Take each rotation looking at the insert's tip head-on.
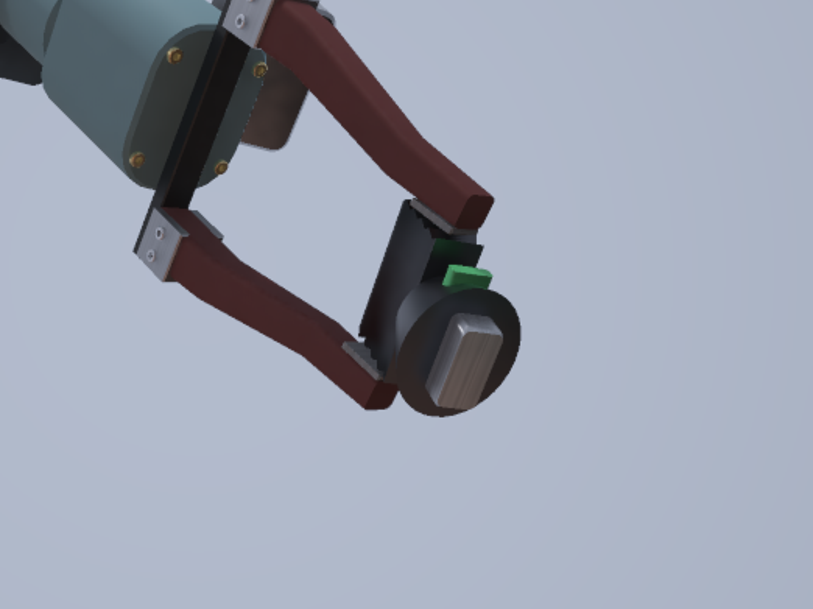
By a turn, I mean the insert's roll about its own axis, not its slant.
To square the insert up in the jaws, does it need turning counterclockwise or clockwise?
clockwise
